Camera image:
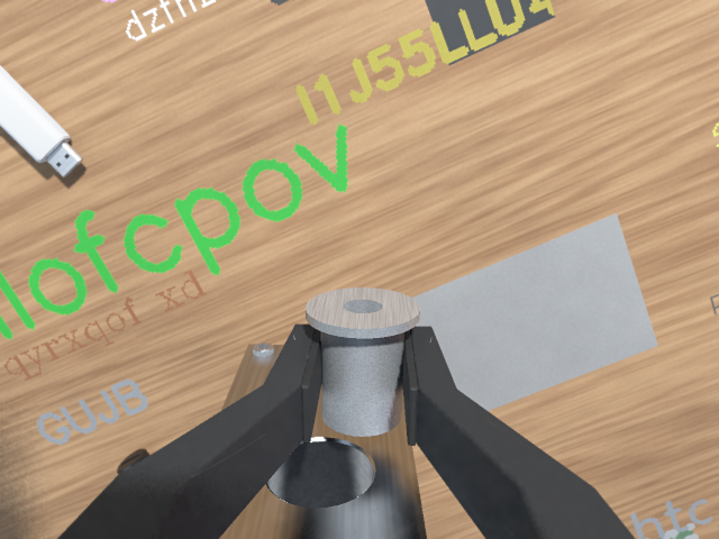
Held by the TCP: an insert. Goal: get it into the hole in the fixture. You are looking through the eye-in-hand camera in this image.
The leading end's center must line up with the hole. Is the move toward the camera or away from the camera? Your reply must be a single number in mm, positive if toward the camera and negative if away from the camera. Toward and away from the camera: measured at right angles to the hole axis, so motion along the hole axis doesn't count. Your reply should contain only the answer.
8.7

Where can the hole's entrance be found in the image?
(319,469)

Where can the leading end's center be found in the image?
(361,413)

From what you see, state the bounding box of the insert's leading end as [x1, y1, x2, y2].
[322, 393, 401, 436]

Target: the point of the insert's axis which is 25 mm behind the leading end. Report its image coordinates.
(362,309)

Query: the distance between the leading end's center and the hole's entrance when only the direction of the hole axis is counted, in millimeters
8.1 mm

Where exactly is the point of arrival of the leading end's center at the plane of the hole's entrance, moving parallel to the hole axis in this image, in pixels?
(361,444)

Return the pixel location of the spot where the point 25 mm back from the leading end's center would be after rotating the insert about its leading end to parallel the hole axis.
(362,309)
